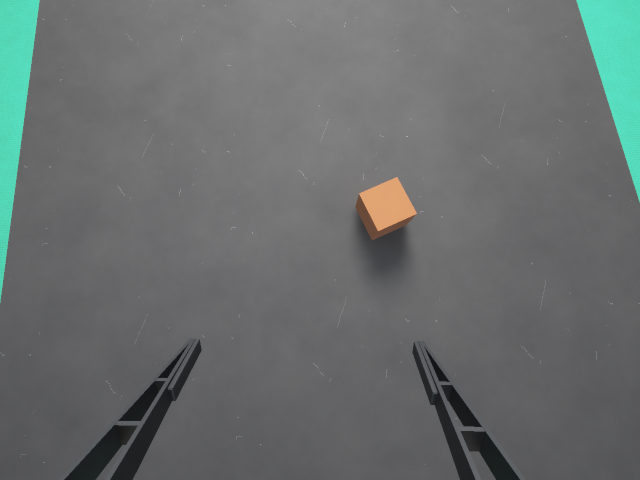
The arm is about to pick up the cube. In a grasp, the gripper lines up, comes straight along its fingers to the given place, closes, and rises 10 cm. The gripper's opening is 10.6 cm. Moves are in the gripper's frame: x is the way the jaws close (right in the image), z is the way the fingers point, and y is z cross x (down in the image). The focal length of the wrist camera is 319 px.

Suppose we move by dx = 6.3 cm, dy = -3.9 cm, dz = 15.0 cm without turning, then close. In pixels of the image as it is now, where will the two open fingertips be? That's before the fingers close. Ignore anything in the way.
(327, 194) and (448, 194)

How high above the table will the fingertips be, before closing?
2.9 cm

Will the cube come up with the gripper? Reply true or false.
true

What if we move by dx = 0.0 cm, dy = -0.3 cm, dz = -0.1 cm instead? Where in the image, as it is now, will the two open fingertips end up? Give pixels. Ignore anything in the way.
(199, 341) and (414, 343)

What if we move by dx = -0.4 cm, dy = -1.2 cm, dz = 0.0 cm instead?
(188, 323) and (406, 326)

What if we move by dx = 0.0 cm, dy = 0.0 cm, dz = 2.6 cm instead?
(217, 313) and (401, 314)

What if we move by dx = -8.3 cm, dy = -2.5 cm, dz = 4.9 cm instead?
(90, 257) and (260, 258)
